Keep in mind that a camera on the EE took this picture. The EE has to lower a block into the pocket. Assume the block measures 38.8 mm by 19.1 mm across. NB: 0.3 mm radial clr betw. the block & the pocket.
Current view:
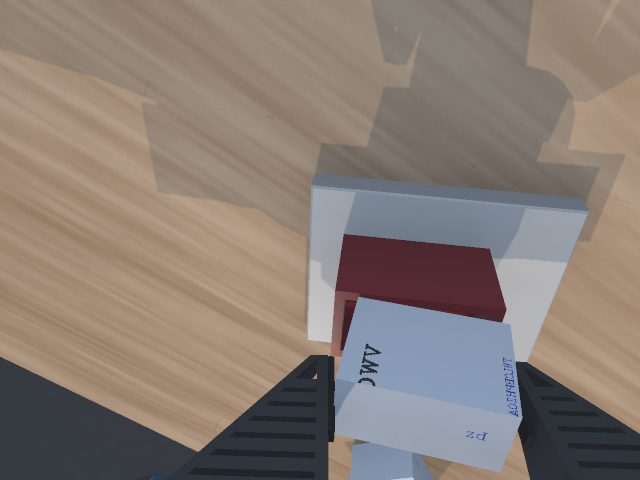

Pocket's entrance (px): (412, 334)
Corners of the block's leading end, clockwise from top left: (358, 296), (510, 324), (493, 376), (353, 348)
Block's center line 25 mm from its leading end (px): (420, 412)
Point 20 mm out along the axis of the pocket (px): (415, 392)
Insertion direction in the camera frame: [0.12, -0.56, 0.82]
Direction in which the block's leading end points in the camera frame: [0.23, -0.52, 0.82]
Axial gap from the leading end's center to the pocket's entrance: 3.6 mm
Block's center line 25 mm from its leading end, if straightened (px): (432, 417)
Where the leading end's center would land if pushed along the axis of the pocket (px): (425, 327)

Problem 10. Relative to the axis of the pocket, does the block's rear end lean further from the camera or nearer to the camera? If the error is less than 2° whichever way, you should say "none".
Nearer

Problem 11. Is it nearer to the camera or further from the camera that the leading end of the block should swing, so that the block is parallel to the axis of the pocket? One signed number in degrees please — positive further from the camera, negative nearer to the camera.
-3

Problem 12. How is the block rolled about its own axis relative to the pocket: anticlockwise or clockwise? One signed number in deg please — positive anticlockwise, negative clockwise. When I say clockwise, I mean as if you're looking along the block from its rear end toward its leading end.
0

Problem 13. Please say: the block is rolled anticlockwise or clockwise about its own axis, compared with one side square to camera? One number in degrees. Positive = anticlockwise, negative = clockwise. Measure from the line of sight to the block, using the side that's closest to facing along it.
-5

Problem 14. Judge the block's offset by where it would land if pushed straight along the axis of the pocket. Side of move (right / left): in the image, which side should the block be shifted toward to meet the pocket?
Left

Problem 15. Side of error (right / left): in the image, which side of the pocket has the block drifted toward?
Right

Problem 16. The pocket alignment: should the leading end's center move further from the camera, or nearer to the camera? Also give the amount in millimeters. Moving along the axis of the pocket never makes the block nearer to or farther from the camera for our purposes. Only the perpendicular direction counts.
Further, 2.4 mm

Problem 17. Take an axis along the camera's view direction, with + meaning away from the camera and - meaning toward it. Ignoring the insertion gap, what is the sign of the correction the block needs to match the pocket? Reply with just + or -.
+

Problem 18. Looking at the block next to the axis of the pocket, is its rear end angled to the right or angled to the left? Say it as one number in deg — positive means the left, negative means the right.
6
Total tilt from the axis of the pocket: 7°
